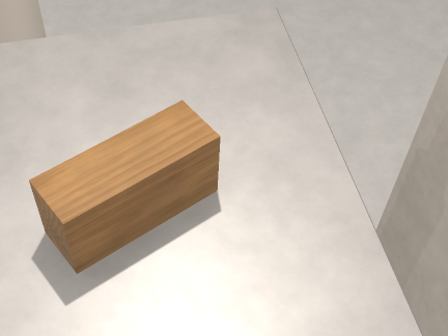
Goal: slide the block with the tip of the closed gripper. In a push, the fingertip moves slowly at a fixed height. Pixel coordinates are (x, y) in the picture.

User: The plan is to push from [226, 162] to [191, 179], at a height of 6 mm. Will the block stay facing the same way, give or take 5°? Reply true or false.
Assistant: true
